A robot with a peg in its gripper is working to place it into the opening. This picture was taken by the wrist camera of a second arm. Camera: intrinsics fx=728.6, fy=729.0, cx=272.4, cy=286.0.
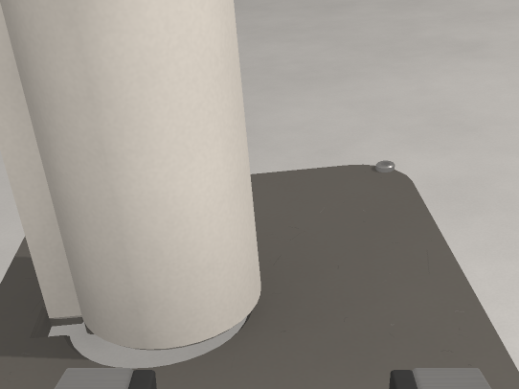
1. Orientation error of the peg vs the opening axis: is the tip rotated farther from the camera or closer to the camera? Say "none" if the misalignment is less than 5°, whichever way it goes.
none

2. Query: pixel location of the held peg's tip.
(172, 298)

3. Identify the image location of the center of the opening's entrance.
(159, 309)

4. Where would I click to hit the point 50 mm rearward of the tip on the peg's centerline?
(129, 55)

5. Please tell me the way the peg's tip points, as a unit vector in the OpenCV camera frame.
[0.07, 0.84, 0.54]

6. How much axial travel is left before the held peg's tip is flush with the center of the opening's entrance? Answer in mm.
2.3 mm

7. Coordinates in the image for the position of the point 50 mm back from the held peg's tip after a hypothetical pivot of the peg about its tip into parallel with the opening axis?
(129, 54)

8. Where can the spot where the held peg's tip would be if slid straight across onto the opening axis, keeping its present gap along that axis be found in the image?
(157, 300)

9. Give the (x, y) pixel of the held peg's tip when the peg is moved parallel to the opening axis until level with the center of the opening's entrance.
(174, 308)

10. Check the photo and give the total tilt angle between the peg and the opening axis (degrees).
1.4°

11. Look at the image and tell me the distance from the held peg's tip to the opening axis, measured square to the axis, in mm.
3.2 mm
